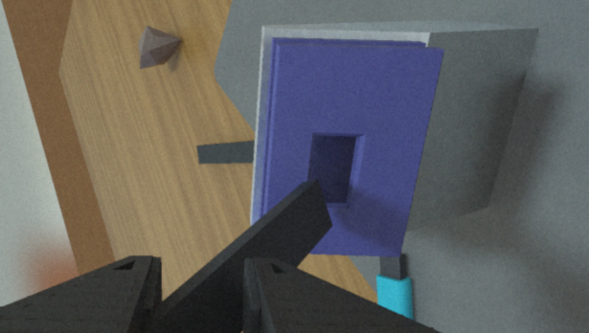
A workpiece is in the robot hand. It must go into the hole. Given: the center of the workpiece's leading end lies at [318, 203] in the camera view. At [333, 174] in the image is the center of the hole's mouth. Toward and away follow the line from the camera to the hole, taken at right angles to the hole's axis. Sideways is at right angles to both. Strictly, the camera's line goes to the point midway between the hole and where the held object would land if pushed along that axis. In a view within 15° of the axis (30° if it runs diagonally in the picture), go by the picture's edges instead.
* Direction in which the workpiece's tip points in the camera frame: [0.52, -0.37, 0.77]
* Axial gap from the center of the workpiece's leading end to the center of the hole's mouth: 4.6 mm
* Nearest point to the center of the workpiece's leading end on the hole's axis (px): [336, 180]
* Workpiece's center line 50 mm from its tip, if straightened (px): [362, 307]
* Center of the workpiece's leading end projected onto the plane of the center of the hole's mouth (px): [315, 196]
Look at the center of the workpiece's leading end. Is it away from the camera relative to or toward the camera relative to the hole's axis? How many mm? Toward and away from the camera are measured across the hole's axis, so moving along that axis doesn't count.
Away, 3.9 mm
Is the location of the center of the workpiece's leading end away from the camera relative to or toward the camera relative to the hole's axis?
Away
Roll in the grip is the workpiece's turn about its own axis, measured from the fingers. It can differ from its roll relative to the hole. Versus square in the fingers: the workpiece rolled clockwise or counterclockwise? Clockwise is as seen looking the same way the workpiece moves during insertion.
Counterclockwise
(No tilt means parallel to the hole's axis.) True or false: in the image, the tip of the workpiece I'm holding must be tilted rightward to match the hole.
False
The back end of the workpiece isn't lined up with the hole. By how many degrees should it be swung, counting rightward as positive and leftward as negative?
+26°
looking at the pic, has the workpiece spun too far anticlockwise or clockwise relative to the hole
anticlockwise
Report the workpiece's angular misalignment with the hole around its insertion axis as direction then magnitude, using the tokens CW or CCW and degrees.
CCW 25
